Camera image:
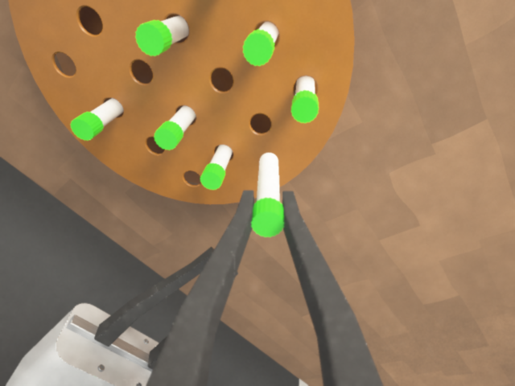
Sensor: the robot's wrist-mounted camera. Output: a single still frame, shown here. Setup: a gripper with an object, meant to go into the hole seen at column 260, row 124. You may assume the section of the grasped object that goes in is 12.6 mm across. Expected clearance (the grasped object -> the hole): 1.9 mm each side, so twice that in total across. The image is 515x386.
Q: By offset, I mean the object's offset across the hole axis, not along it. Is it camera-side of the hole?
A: No.

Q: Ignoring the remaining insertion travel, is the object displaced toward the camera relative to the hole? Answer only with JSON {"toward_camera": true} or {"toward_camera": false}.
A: {"toward_camera": false}

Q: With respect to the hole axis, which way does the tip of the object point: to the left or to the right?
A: Left

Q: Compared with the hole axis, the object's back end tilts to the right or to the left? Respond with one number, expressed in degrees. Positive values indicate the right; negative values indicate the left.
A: +4

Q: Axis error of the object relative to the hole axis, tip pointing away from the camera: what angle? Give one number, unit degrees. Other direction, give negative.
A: +6

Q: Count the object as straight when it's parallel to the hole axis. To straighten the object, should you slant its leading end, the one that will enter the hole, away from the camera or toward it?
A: toward

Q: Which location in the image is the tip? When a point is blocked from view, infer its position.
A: (268, 160)

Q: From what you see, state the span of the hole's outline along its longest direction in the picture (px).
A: 22 px

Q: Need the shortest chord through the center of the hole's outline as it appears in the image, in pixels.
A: 20 px

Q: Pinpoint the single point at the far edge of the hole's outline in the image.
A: (258, 134)

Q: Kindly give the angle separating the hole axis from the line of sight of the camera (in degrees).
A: 24°

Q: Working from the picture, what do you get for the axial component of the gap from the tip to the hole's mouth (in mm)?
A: 34 mm

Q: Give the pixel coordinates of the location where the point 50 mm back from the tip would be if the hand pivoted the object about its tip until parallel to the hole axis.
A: (259, 206)

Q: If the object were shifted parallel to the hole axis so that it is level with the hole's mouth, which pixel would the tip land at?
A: (273, 138)

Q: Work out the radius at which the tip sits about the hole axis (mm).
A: 15 mm
